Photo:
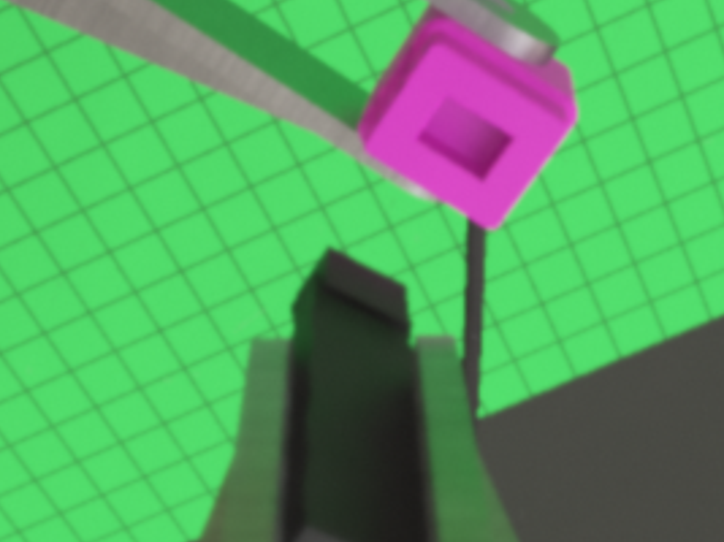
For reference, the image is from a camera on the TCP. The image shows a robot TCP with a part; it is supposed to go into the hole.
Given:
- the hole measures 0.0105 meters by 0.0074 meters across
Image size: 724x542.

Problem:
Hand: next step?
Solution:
Tilt the part's tail end 9° left and 4° to the near side, pivoting on its tip. Shift the part 9.6 mm right and 9.4 mm to the near side. Then push it straight in.

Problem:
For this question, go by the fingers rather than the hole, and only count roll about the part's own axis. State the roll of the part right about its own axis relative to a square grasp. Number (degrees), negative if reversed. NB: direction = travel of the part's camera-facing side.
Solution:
31
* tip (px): (351, 286)
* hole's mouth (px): (464, 138)
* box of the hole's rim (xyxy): [415, 95, 513, 181]
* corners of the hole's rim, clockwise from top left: (446, 95), (513, 137), (481, 181), (415, 139)
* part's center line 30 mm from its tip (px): (354, 471)
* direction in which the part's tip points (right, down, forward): [0.00, -0.41, 0.91]
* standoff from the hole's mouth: 29.6 mm
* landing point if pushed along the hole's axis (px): (380, 187)
